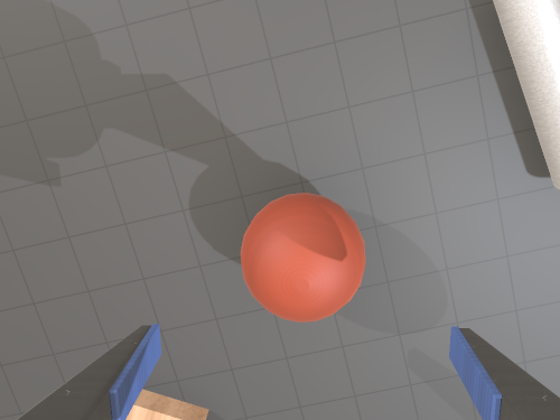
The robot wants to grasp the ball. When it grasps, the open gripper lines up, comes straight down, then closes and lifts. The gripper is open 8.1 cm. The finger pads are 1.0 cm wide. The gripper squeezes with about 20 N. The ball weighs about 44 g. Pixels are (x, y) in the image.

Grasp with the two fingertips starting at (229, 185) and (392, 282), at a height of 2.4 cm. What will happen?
It's held firmly, and lifts cleanly.
